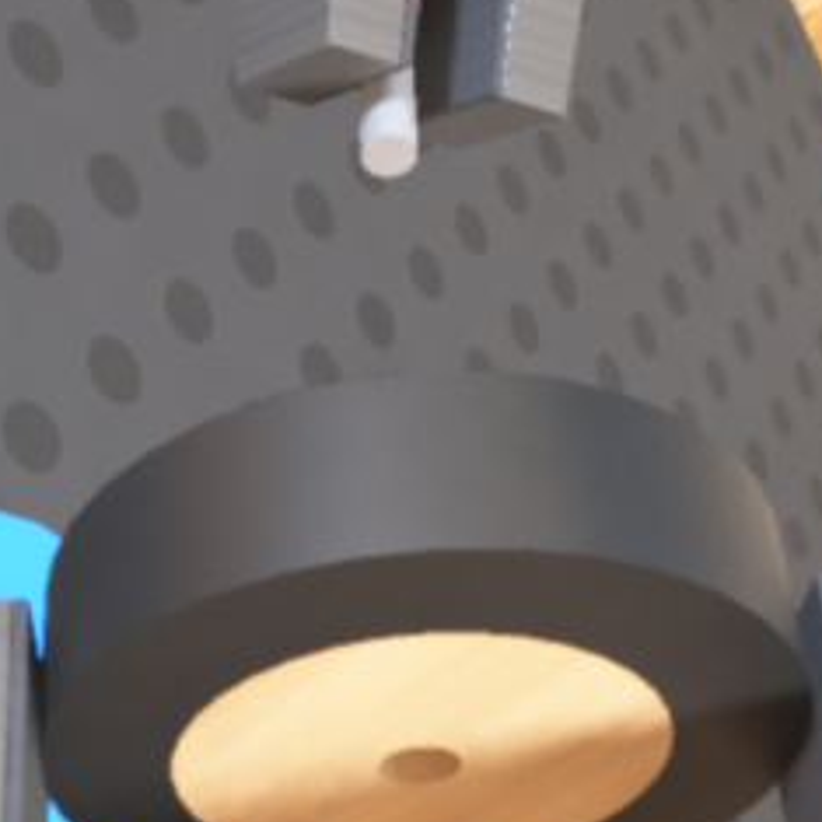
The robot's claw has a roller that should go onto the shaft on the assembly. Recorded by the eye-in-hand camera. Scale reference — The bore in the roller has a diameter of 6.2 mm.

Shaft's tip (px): (389, 155)
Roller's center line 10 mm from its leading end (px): (414, 711)
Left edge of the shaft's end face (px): (361, 157)
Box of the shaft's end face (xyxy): [361, 134, 416, 176]
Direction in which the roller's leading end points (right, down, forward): [-0.02, -0.86, 0.50]
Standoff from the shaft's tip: 51 mm
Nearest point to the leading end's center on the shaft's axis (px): (410, 613)
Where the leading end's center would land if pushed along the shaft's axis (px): (383, 139)
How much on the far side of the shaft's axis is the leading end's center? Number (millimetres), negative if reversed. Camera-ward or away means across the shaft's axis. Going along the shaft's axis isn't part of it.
-2
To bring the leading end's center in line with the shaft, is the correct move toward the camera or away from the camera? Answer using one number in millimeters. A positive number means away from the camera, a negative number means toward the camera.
2
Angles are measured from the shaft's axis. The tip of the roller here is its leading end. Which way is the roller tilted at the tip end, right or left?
Left
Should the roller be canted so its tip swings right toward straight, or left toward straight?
Right
